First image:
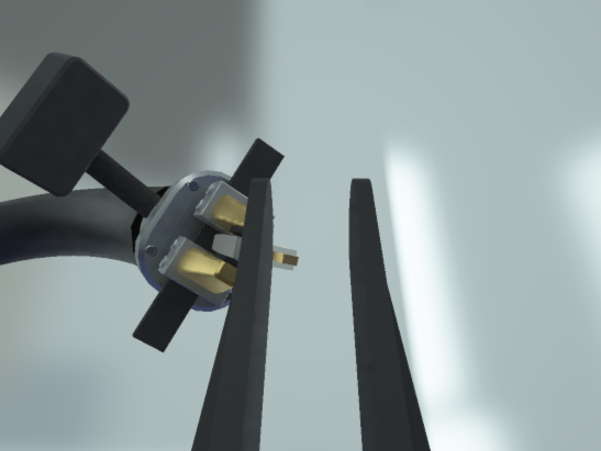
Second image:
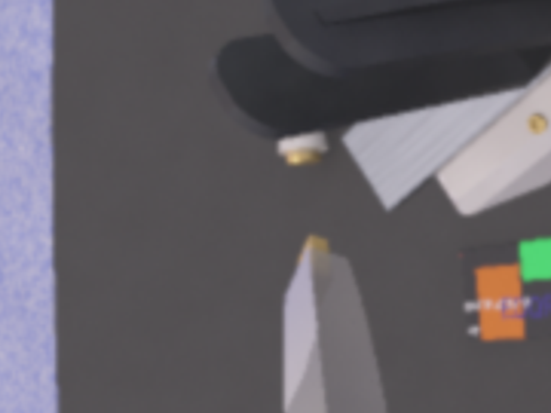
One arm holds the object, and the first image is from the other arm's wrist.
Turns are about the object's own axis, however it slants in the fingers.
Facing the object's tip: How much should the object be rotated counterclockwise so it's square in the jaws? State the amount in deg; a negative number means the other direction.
-20

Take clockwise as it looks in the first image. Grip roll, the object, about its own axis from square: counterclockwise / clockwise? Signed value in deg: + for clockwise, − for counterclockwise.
-20
